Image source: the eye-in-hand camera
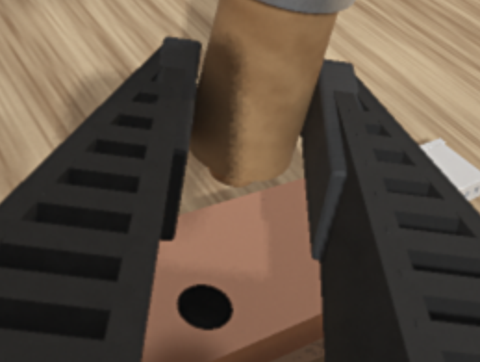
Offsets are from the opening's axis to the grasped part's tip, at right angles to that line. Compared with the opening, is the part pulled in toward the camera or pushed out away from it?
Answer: Pushed out
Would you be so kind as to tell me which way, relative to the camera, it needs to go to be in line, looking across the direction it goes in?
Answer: Toward the camera
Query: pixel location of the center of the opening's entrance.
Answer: [205, 306]
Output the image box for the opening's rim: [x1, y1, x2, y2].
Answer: [176, 284, 233, 330]
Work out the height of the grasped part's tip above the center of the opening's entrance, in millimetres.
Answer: 24.1 mm
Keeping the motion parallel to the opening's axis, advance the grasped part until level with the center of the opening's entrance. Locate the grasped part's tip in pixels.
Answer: [209, 270]
